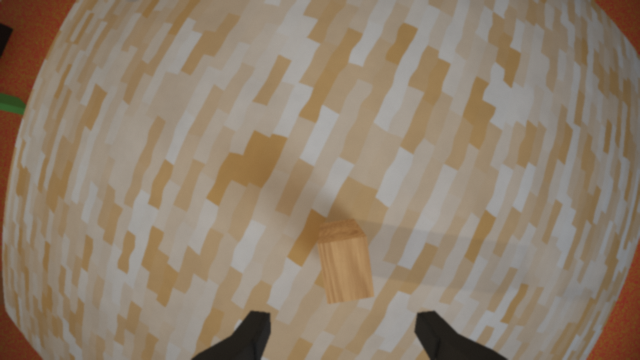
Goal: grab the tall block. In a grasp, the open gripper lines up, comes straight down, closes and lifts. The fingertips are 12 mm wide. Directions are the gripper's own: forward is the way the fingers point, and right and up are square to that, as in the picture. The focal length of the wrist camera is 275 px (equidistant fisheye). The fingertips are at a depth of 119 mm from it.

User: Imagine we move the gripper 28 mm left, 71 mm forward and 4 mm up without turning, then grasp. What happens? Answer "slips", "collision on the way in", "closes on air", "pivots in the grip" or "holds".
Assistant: collision on the way in

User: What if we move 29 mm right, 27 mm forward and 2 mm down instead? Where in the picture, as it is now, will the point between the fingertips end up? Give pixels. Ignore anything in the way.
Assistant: (390, 303)

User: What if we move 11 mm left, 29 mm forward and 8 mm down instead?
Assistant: (321, 313)
